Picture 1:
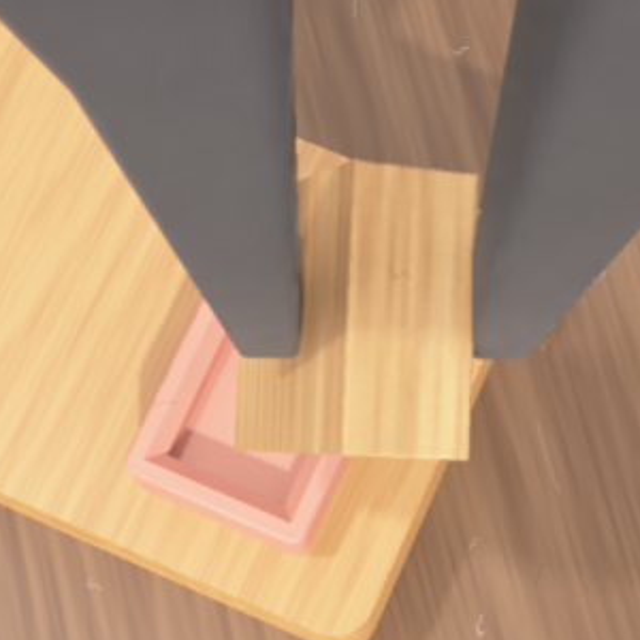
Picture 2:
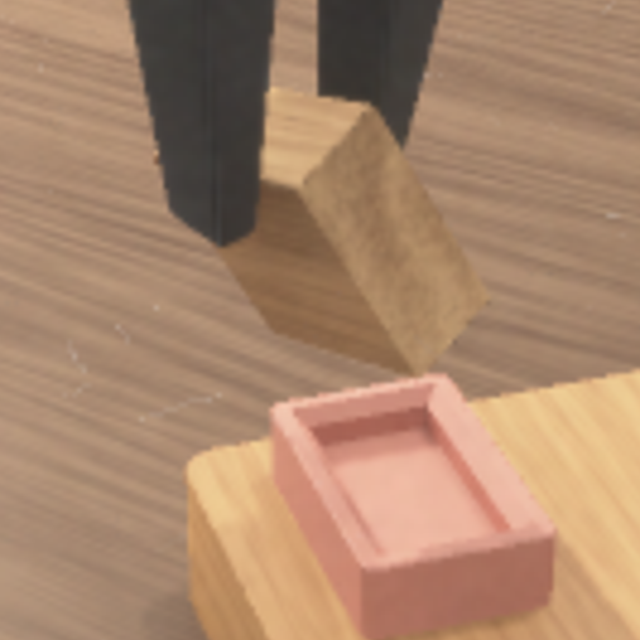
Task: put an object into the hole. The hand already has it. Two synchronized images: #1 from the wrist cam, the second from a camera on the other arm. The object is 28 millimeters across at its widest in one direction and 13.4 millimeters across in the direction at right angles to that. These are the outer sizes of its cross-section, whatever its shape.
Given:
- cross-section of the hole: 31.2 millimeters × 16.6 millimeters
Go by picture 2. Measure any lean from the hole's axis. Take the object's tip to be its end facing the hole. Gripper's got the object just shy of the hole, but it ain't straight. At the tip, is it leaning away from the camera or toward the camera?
Away

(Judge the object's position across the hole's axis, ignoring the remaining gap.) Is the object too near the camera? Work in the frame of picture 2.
Yes

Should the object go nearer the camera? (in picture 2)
No

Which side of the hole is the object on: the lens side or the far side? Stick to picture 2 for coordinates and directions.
the lens side

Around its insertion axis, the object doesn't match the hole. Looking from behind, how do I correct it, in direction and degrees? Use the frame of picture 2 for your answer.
Clockwise by 24°

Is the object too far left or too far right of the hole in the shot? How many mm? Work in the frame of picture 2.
Left, 4.1 mm

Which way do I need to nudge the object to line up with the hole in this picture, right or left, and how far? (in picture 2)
Right, 4.1 mm

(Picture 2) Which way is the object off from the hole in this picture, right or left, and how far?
Left, 4.1 mm

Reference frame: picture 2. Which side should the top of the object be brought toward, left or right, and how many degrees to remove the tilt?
Right, 27°

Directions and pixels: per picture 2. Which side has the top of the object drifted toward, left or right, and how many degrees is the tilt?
Left, 27°

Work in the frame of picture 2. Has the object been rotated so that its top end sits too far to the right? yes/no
no
